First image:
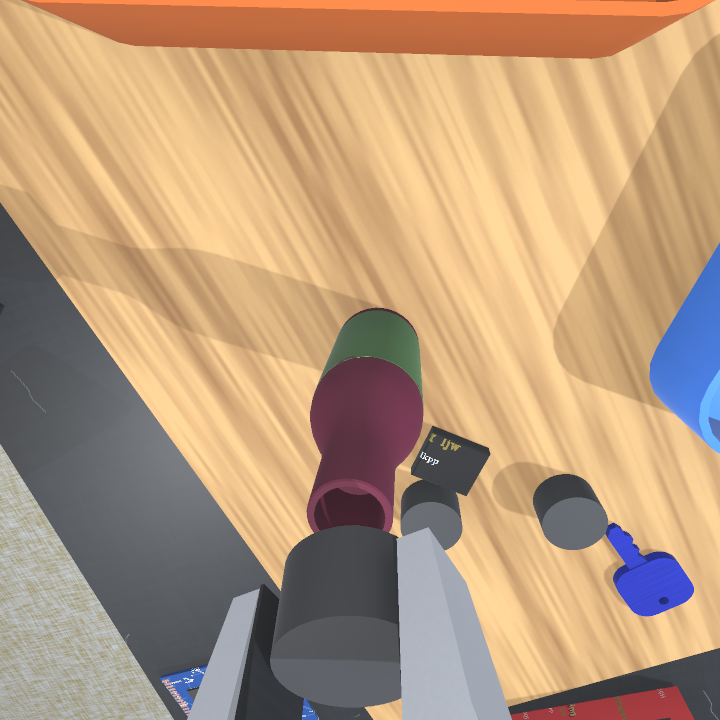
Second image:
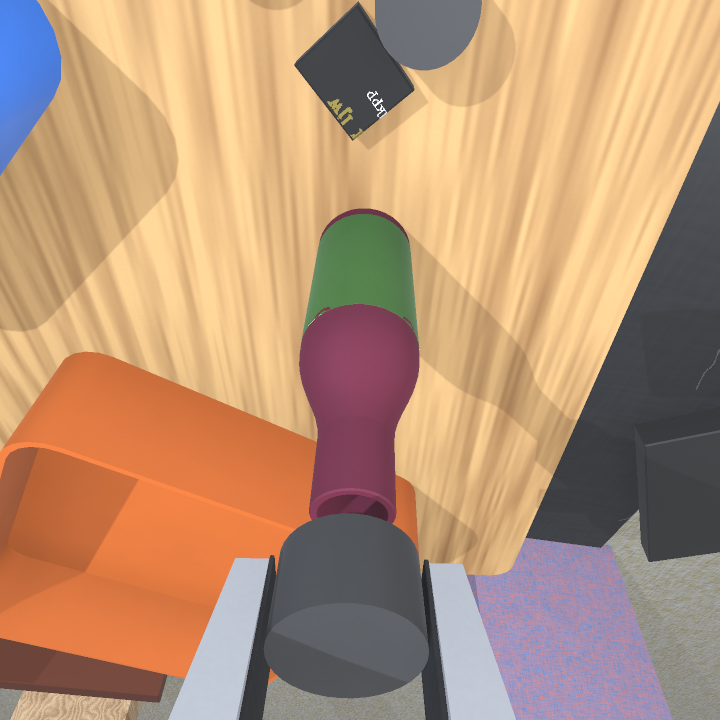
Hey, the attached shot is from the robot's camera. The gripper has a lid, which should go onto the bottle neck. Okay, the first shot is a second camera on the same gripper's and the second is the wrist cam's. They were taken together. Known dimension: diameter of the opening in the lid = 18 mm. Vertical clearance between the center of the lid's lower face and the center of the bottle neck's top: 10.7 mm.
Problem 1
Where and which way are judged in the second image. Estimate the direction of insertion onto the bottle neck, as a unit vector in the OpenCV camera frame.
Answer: [0.03, -0.66, 0.75]

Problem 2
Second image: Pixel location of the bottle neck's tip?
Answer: (352, 515)

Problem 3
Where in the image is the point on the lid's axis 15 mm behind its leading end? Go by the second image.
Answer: (346, 652)

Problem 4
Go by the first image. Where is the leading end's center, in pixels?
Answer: (353, 572)

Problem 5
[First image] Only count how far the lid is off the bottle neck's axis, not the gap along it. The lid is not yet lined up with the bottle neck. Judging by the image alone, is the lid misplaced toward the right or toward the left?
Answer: Toward the right

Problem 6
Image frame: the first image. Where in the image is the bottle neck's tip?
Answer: (349, 517)

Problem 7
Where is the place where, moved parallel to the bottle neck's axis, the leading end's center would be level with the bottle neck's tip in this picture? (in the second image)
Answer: (351, 505)

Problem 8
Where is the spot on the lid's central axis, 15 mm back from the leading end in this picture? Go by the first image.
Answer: (351, 662)

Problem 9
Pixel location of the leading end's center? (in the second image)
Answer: (349, 561)

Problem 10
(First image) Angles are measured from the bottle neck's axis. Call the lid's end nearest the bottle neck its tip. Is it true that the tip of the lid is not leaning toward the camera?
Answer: No

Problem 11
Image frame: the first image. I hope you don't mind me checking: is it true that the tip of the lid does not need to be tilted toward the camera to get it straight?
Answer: Yes

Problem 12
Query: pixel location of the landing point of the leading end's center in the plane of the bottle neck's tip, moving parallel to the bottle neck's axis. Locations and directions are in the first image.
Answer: (358, 530)

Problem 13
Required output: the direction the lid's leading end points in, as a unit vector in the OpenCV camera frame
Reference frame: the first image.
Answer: [0.01, -0.51, 0.86]

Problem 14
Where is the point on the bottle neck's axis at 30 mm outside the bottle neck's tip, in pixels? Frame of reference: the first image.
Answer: (325, 661)

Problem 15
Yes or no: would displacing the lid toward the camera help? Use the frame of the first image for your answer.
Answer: Yes

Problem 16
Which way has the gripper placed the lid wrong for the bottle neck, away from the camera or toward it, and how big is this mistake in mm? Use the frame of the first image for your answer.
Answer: Away from the camera, 3 mm.

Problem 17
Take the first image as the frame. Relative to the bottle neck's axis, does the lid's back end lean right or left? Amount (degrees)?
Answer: right, 6 deg

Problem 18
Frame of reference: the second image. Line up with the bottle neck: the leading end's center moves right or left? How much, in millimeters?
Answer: 0 mm
